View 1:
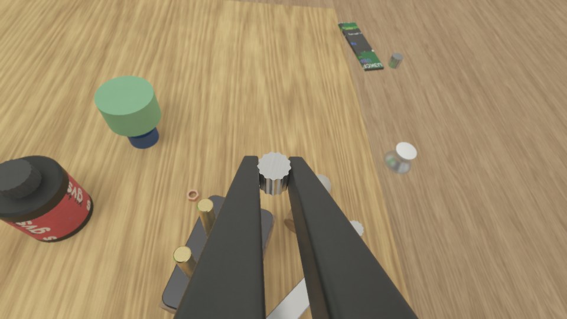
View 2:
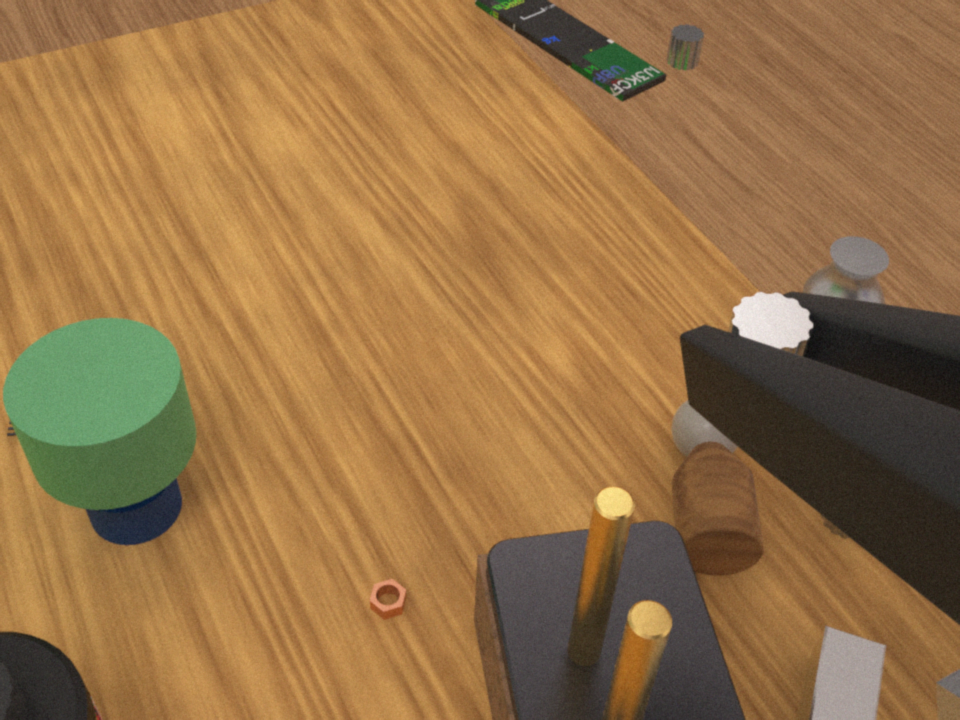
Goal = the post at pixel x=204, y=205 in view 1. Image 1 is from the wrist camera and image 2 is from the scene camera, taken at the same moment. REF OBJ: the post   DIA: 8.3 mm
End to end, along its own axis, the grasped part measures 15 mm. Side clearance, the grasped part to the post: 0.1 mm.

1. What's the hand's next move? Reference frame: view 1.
Swing the grasped part's top 3 degrees right, pivoting on its bottom. Move the grasped part 35.6 mm left and 1.6 mm towards the camera. Then guide it straight on.
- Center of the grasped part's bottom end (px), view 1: [273, 181]
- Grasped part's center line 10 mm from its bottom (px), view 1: [274, 171]
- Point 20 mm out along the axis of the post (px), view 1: [200, 187]
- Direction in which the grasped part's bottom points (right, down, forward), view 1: [-0.04, 0.55, 0.83]
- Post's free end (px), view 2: [614, 501]
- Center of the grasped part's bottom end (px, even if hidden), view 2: [759, 371]
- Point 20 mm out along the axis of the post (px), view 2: [627, 440]
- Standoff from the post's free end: 17.8 mm
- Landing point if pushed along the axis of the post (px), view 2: [741, 426]
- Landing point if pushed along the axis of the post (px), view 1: [271, 197]
